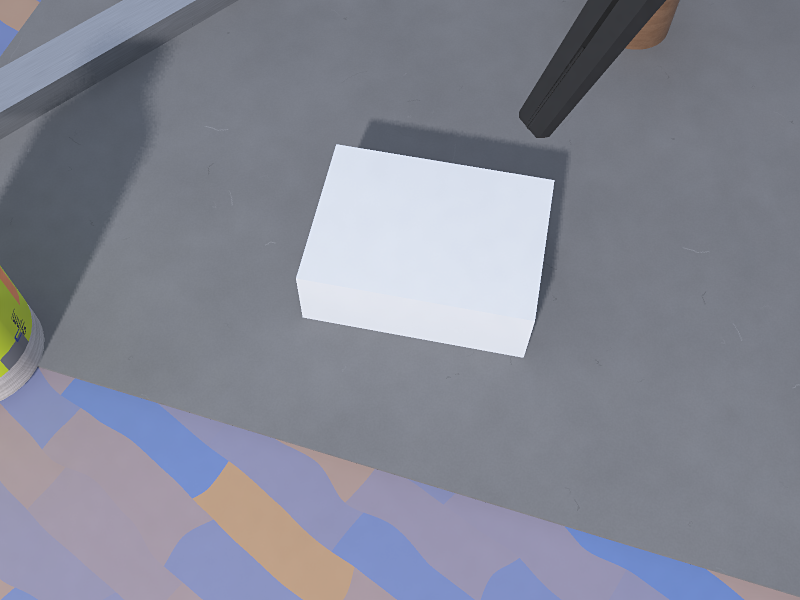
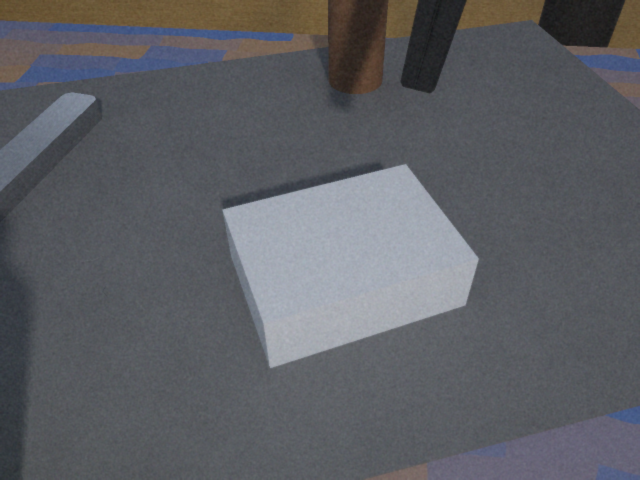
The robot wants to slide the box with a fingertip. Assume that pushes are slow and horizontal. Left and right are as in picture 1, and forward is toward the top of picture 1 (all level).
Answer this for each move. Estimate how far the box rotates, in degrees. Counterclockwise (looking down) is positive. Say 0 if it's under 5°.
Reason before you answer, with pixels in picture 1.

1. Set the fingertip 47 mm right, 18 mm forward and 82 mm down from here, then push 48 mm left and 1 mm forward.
Center of mass: (428, 249)
Path: (606, 221) to (498, 218)
Looking along the push, its line passes 21 mm right of the center of mass.
Pushing on the right turns it counterclockwise.
Answer: 12
